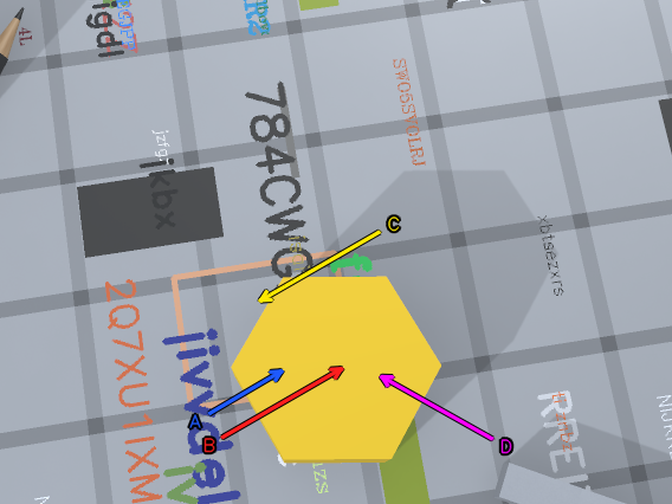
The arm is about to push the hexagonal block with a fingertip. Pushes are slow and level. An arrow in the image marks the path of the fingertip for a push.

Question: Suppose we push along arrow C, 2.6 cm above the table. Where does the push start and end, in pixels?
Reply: From [379, 232] to [260, 300]

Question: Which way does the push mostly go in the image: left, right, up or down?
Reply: left

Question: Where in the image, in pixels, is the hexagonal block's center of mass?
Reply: [334, 371]

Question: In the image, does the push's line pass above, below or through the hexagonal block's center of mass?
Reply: Above it

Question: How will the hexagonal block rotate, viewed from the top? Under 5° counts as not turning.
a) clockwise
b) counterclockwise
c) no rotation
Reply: b
